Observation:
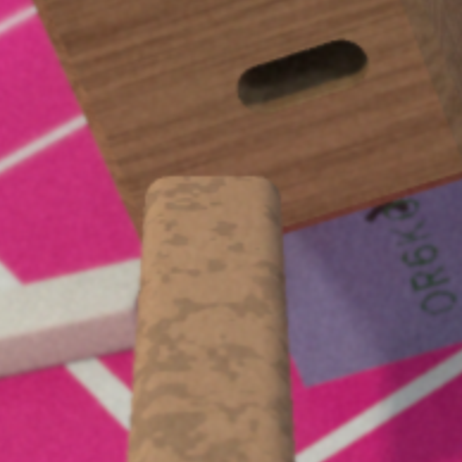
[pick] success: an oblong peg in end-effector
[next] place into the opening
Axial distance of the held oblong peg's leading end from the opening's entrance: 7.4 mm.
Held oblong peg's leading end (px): (213, 199)
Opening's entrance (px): (302, 76)
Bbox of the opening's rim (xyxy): [237, 39, 368, 113]
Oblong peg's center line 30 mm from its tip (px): (211, 426)
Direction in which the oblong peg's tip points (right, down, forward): [-0.01, -0.35, 0.94]
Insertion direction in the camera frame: [0.05, -0.38, 0.93]
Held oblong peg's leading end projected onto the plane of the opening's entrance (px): (219, 153)

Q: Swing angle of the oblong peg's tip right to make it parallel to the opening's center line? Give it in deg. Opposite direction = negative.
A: 3.5

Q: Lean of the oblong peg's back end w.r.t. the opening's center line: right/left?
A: Right

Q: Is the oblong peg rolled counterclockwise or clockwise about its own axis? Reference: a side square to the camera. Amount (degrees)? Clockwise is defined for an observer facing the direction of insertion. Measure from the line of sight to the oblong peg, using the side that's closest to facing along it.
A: 0.0°

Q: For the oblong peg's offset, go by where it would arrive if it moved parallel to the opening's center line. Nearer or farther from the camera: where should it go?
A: nearer

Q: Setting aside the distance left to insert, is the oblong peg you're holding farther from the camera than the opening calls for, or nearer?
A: Farther

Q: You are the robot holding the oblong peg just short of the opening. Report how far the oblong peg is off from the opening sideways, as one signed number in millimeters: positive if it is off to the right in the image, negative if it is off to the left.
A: -5.7 mm

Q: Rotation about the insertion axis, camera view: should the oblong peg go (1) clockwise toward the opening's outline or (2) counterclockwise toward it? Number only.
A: 2

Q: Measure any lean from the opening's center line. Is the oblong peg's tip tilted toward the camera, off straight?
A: No.

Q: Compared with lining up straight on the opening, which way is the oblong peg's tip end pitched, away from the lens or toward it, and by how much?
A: Away from the lens, 1.9°
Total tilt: 4.0°
